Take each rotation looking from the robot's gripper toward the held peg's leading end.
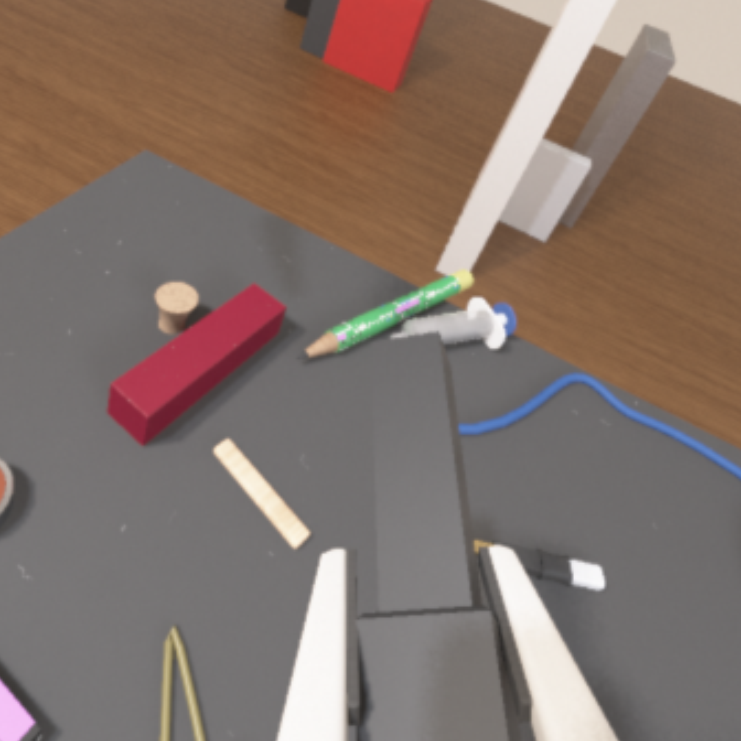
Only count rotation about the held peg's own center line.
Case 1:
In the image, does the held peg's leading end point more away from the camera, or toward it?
Away

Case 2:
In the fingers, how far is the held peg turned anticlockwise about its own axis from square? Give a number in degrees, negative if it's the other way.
15.7
